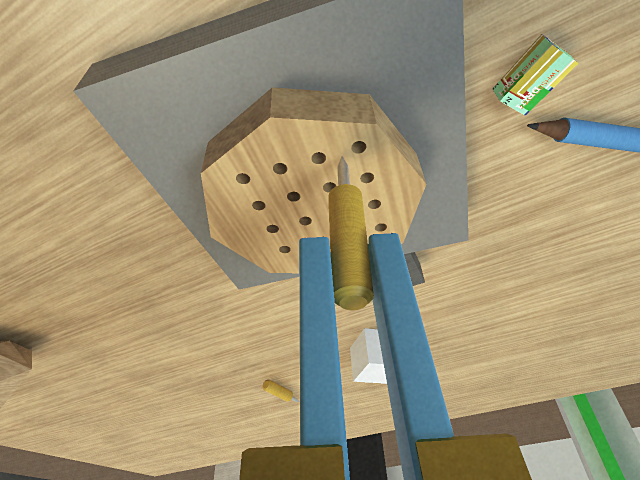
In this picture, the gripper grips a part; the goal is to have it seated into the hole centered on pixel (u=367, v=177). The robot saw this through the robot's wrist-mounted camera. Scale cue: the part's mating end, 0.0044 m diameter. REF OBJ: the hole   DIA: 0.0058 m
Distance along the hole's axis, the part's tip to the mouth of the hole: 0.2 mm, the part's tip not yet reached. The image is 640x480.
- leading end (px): (342, 156)
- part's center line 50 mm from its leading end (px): (349, 258)
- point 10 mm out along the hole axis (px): (370, 194)
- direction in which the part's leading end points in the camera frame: [-0.01, -0.76, 0.65]
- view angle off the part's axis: 38 degrees
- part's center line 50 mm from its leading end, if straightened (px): (355, 257)
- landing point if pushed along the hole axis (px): (342, 156)
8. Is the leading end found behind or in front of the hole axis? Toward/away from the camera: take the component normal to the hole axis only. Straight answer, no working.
in front
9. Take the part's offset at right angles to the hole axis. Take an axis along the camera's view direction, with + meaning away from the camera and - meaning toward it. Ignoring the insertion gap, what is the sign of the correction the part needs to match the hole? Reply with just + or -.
+
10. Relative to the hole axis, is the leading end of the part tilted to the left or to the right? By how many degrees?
right, 2 degrees
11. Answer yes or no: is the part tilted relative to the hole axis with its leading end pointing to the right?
yes
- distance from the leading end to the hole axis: 15.7 mm
